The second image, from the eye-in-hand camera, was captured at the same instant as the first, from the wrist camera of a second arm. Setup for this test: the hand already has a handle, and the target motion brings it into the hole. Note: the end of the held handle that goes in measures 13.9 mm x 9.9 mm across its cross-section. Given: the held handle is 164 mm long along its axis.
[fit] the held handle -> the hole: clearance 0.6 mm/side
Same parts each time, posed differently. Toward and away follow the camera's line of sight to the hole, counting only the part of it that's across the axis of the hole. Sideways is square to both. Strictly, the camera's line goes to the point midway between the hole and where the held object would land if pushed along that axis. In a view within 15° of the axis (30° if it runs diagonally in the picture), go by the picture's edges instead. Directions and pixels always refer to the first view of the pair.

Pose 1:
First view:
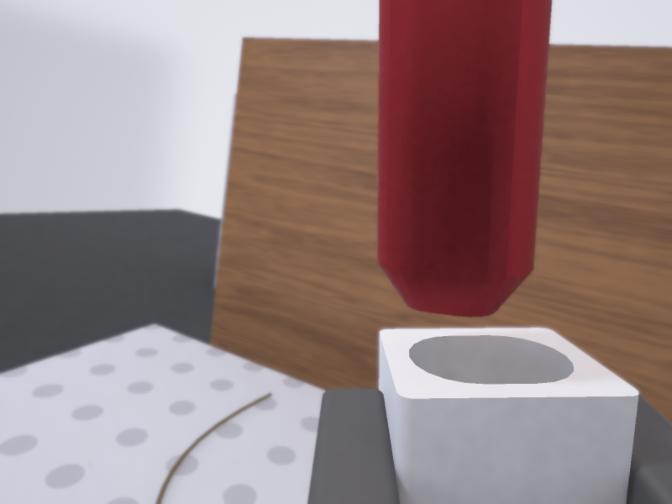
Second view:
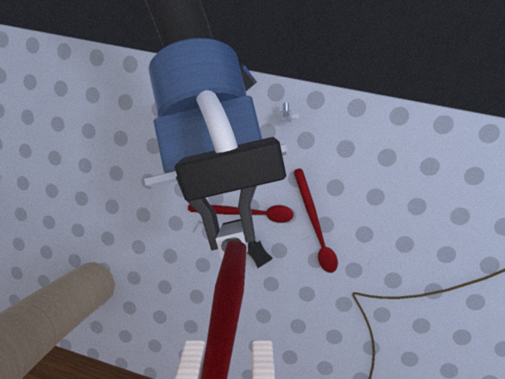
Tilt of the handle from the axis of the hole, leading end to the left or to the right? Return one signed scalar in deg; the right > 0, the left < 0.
0
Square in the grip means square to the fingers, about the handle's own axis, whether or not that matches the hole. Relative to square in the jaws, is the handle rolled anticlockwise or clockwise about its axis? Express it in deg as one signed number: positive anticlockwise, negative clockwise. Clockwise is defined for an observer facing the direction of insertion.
-11
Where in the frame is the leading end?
(449, 305)
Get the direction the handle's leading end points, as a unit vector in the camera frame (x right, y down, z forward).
[0.01, 0.99, 0.16]

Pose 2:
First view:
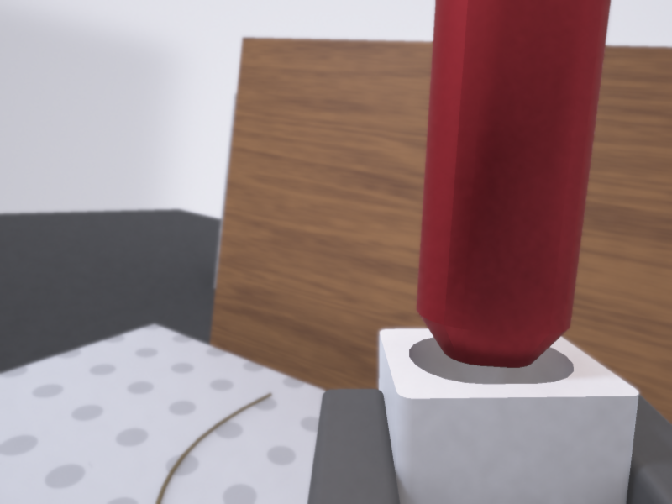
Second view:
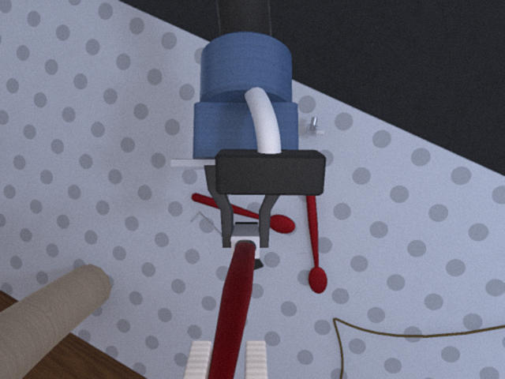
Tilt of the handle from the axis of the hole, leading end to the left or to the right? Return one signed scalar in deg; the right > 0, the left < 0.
-2
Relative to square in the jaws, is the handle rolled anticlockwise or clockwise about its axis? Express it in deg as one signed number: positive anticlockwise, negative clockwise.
-5
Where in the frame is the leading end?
(486, 353)
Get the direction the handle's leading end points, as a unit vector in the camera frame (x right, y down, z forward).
[-0.03, 0.99, 0.16]

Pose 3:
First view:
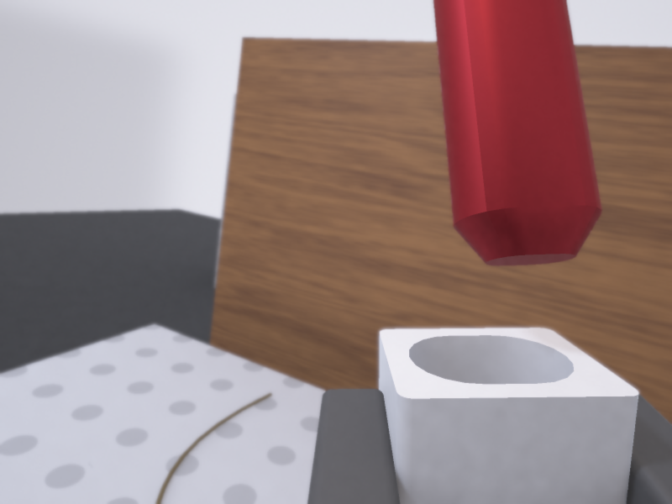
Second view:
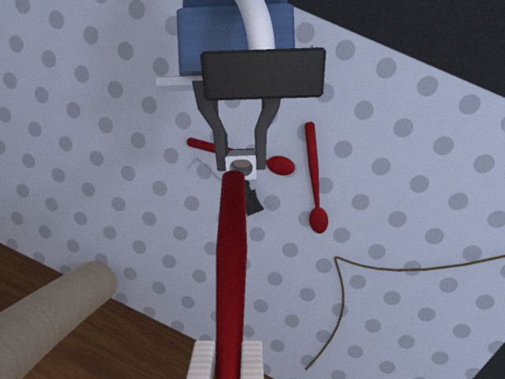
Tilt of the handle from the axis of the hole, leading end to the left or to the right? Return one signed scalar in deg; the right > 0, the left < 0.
+9
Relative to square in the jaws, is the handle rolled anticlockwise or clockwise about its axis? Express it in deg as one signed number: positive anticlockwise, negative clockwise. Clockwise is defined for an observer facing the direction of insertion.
-1
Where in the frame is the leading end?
(529, 260)
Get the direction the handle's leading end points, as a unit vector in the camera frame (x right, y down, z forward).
[0.03, 0.98, -0.22]

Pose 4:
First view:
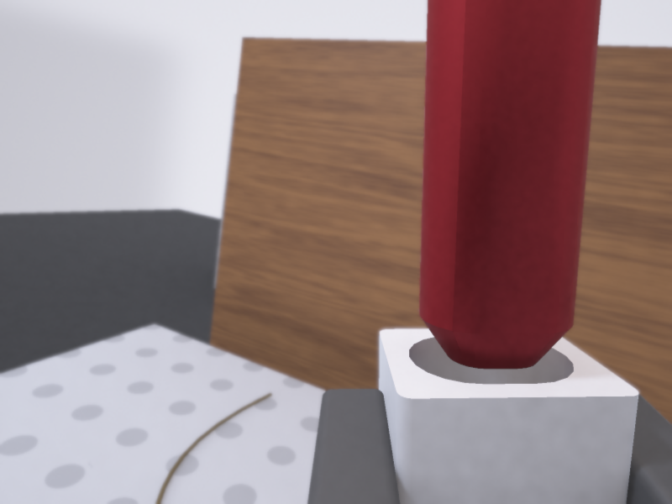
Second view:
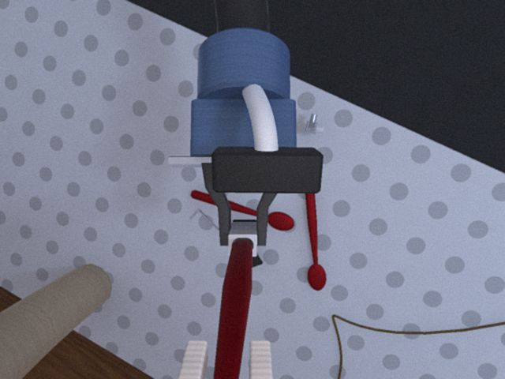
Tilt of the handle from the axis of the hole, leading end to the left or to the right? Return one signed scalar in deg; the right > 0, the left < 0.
0
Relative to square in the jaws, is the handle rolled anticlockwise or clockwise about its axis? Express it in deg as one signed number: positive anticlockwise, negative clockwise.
0
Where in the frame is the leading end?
(490, 355)
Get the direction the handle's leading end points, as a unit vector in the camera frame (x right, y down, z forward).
[0.00, 0.99, 0.16]

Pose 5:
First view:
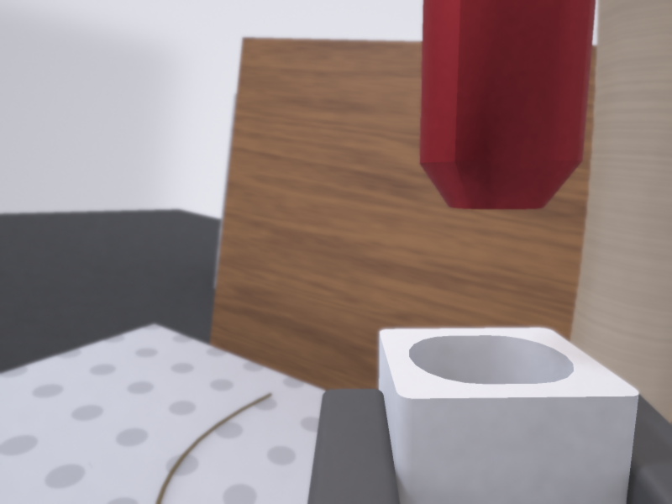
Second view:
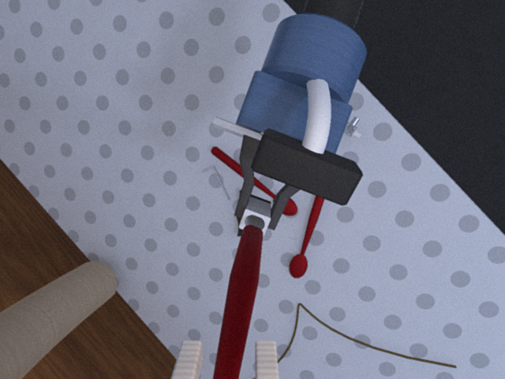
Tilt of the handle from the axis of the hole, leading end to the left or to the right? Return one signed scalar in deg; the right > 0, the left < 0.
0
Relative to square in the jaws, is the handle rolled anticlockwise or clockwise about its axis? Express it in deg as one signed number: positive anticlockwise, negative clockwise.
-20
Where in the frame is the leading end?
(495, 207)
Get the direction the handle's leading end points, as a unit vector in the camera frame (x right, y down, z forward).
[0.01, 0.99, 0.16]
